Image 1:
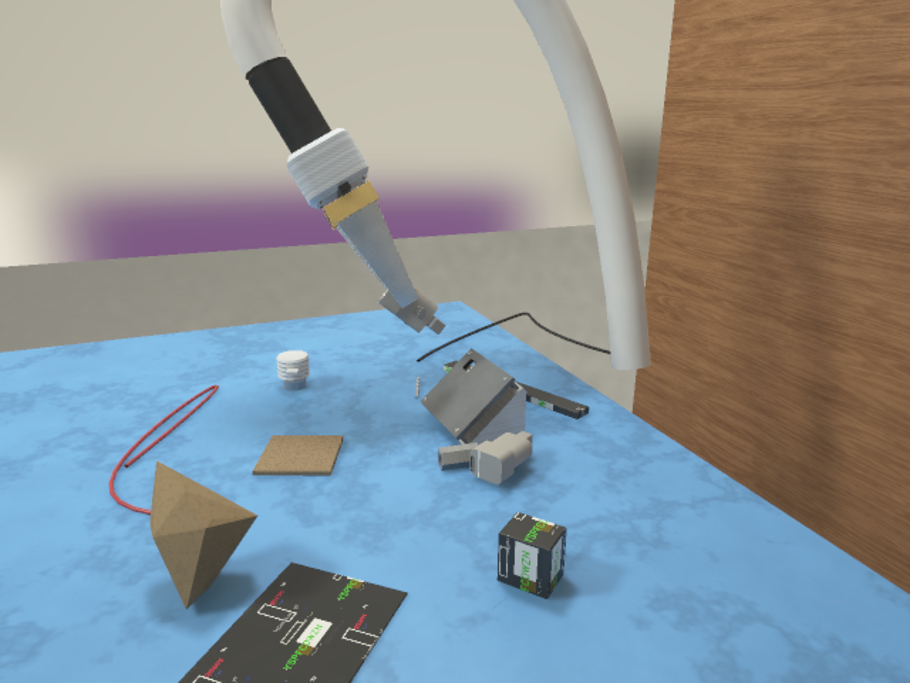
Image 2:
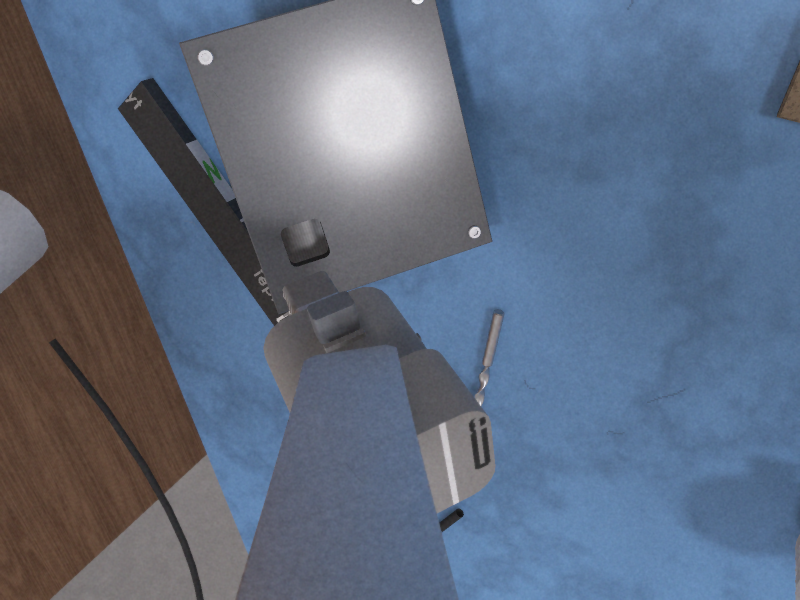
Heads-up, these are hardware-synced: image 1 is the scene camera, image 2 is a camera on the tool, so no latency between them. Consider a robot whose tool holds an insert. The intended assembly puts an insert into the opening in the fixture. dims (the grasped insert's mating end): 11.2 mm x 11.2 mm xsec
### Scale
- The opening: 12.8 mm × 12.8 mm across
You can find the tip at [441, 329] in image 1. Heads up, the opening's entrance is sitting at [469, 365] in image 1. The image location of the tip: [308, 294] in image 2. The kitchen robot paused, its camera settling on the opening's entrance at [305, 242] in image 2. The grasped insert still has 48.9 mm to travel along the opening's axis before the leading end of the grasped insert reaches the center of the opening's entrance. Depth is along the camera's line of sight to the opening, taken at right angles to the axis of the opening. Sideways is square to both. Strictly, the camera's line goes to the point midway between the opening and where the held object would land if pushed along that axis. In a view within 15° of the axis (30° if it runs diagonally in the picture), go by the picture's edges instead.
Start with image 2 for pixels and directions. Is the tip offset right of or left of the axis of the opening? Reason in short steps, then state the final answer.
Tip at [308, 294], opening at [305, 242]
Gap along the axis ≈ 48.9 mm
Pushed straight in, it lands at [292, 247]
Its miss has a component of 13.1 px left
Scale that way ≈ 3.28 px/mm
Offset = 13.1 / 3.28 = 4.0 mm
Answer: left
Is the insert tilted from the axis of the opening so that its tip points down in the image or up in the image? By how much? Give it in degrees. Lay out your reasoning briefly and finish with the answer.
Tip at [308, 294]
20 mm back along its center line: [337, 343]
If it were straight, that would be at [317, 322]
The difference has a component of 25.6 px down in the image
At about 4.29 px/mm, that's 25.6 / 4.29 = 6.0 mm
Its back end leans asin(6.0 / 20) = 17° that way, so its tip points up in the image
Answer: up, 17°
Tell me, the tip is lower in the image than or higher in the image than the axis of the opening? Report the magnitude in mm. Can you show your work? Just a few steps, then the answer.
Tip at [308, 294], opening at [305, 242]
Gap along the axis ≈ 48.9 mm
Pushed straight in, it lands at [292, 247]
Its miss has a component of 4.2 px down in the image
Scale that way ≈ 3.18 px/mm
Offset = 4.2 / 3.18 = 1.3 mm
Answer: lower, 1.3 mm
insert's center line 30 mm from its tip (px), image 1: [415, 310]
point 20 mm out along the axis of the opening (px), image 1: [456, 352]
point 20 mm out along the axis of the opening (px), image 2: [312, 258]
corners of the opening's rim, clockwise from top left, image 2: [278, 229], [319, 216], [331, 255], [292, 268]
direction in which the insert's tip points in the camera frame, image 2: [-0.42, -0.55, 0.72]
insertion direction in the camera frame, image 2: [-0.23, -0.30, 0.93]
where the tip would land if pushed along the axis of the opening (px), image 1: [472, 362]
